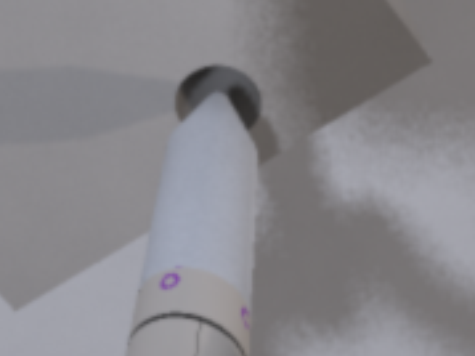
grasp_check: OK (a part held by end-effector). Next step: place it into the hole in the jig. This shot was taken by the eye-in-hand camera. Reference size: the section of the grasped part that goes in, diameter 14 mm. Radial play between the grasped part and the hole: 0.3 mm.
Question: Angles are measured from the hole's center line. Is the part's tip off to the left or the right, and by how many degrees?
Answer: The right, 7°
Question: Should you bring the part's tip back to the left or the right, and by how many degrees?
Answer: The left, 7°
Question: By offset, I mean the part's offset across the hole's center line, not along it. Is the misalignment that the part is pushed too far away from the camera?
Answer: No
